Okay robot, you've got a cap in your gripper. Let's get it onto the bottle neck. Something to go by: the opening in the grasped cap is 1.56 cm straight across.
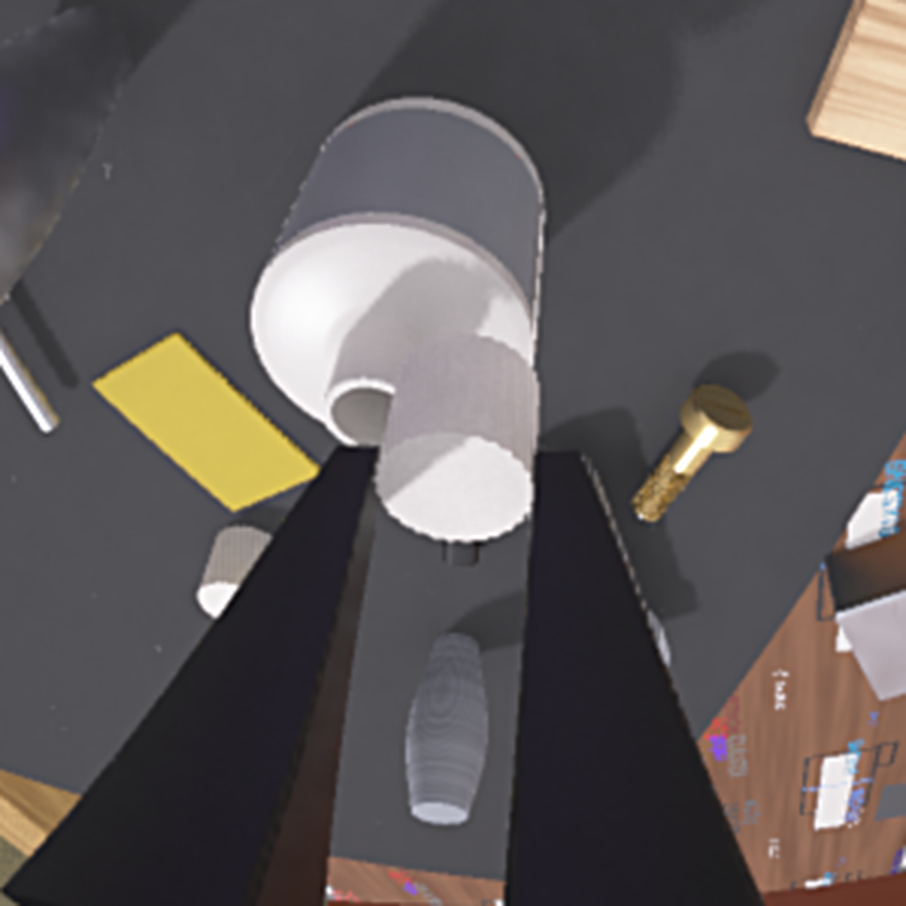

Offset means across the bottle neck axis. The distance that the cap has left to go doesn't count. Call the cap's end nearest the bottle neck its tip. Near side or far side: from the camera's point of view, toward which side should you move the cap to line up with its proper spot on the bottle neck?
Far side

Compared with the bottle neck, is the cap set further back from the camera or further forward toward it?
Further forward

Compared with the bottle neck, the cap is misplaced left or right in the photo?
Right

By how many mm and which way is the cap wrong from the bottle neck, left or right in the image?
12.4 mm right

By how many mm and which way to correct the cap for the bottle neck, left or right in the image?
12.4 mm left
